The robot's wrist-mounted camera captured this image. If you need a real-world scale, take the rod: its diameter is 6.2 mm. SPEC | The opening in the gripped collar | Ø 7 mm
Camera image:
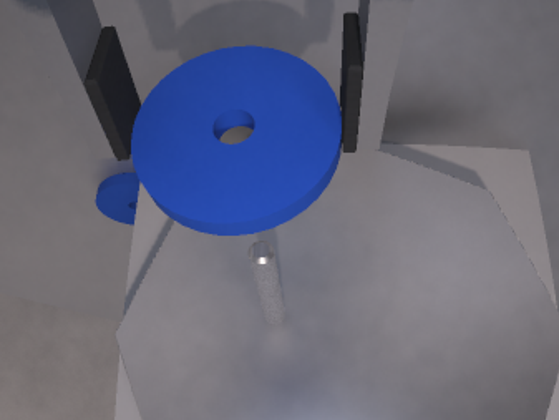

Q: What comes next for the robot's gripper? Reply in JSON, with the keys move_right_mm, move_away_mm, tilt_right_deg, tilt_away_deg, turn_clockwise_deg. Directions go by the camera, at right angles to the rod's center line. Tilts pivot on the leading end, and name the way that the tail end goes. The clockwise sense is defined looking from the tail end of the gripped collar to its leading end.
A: {"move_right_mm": -0.2, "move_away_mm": -1.2, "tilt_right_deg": 3, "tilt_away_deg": 5, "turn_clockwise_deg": 0}

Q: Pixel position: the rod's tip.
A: [260, 250]

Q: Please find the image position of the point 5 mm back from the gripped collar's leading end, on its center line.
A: [234, 127]

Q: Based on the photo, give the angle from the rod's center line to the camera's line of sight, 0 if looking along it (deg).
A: 27°

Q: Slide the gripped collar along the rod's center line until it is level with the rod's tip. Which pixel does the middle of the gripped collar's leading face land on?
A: [260, 245]

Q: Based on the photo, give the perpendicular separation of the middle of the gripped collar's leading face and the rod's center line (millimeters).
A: 1.2 mm
